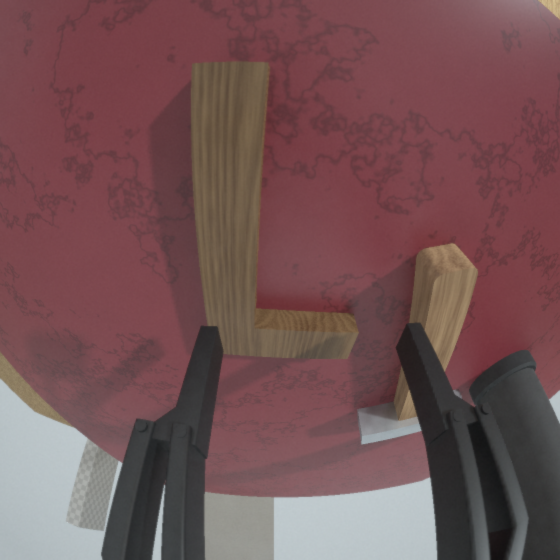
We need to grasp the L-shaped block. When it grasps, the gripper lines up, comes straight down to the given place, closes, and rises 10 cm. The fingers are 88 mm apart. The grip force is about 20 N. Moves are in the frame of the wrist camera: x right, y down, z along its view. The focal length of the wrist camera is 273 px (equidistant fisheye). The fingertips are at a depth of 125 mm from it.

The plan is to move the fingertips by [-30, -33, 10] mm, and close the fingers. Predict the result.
It's held firmly, and lifts cleanly.

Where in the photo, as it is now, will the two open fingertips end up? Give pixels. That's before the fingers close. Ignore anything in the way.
[169, 271] and [339, 270]

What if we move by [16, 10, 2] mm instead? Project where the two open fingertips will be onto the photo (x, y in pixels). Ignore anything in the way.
[254, 360] and [423, 352]

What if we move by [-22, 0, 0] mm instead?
[177, 337] and [358, 338]

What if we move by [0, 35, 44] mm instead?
[237, 377] and [369, 374]

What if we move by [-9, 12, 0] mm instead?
[203, 361] and [382, 359]
